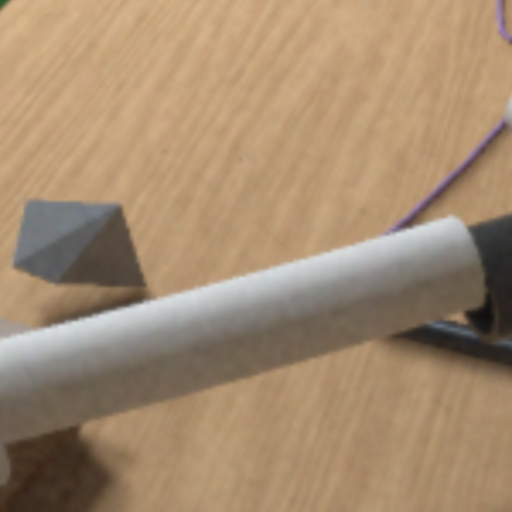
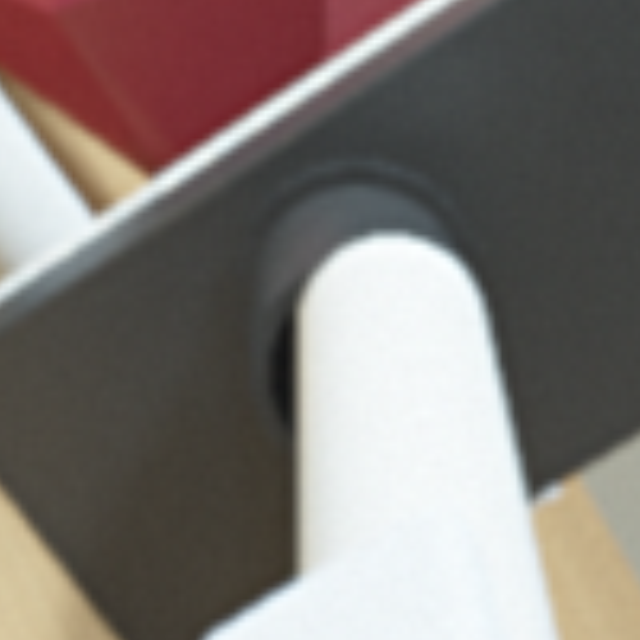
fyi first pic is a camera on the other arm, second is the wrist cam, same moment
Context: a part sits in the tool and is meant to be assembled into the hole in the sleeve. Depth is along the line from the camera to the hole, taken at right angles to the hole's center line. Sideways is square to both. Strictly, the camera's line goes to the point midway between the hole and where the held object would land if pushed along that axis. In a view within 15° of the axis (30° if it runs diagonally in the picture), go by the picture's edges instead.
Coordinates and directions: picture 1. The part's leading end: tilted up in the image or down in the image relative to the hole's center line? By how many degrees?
0°

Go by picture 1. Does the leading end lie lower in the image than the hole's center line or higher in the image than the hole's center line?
higher

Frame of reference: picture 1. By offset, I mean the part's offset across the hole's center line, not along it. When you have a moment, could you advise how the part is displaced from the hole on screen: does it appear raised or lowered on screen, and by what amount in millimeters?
Raised, 5 mm
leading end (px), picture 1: (464, 261)
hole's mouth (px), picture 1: (471, 287)
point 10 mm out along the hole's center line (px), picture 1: (420, 303)
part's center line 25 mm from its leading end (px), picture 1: (332, 301)
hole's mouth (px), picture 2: (364, 373)
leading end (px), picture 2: (391, 330)
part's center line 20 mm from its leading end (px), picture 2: (399, 398)
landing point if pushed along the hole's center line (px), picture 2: (391, 329)
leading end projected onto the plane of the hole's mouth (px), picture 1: (465, 261)
